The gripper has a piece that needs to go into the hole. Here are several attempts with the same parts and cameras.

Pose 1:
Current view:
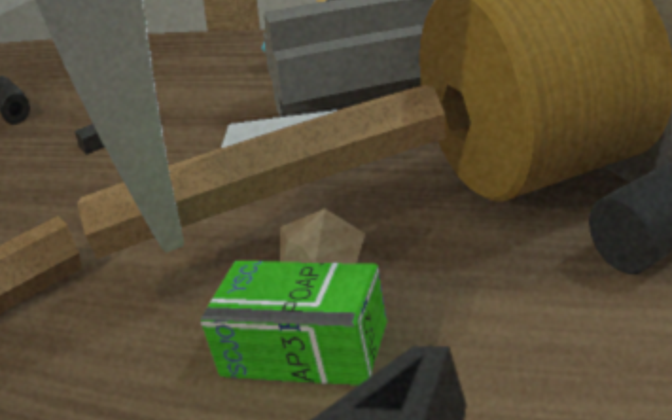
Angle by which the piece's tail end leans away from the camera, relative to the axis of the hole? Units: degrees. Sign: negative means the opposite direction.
7.1
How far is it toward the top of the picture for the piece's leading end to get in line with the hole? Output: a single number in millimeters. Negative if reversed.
-2.0

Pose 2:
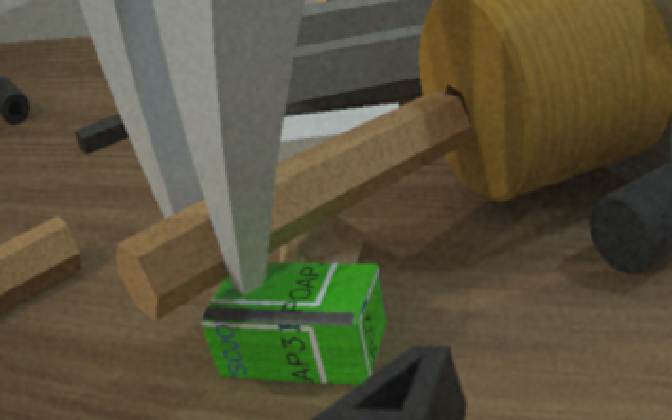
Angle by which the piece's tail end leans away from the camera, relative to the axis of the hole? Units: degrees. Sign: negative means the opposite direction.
-20.2
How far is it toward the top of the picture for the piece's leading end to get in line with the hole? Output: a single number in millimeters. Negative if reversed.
1.1

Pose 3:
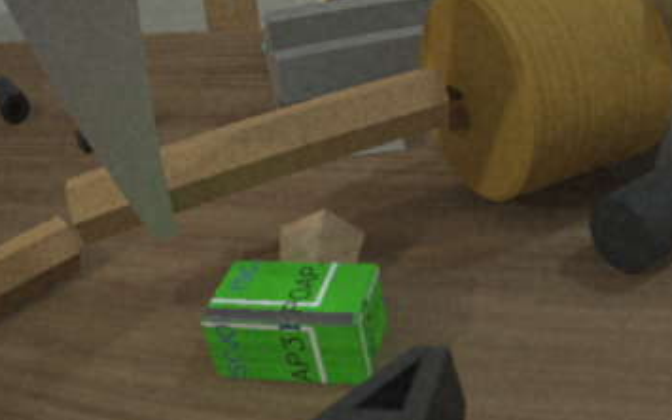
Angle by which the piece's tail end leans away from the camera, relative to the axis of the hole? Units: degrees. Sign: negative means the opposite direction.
7.6
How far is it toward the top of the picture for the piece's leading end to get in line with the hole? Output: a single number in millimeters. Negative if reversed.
-5.8

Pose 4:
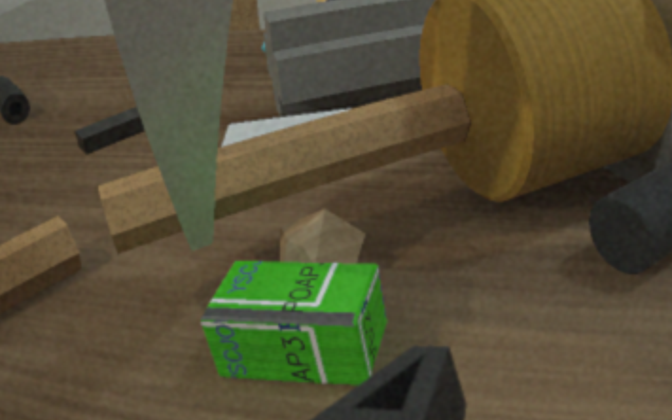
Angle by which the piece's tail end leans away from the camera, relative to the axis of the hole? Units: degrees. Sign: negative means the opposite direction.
0.0
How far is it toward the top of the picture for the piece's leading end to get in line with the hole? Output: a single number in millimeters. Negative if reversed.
-0.1

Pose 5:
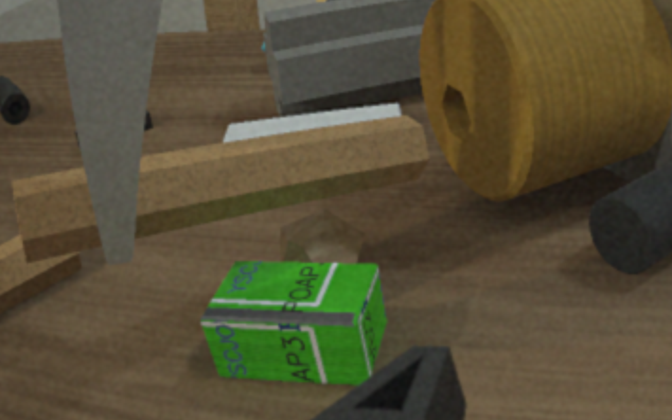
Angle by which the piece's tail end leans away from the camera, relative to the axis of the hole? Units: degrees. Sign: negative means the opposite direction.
-8.4
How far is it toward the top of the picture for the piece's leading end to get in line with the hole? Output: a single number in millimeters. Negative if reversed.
5.6
